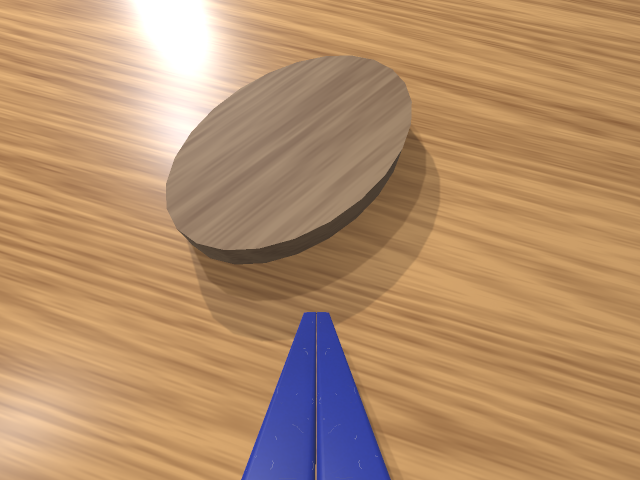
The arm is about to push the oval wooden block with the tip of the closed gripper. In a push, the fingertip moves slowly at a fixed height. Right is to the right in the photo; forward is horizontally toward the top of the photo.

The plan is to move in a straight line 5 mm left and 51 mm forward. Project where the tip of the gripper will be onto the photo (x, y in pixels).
(305, 208)

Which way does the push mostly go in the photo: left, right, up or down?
up

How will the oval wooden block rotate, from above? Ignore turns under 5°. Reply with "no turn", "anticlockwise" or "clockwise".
no turn

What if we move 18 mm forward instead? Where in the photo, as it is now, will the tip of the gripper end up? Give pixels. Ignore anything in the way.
(316, 276)

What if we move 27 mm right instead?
(382, 319)

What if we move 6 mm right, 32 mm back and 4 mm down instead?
(332, 402)

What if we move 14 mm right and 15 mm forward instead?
(349, 283)
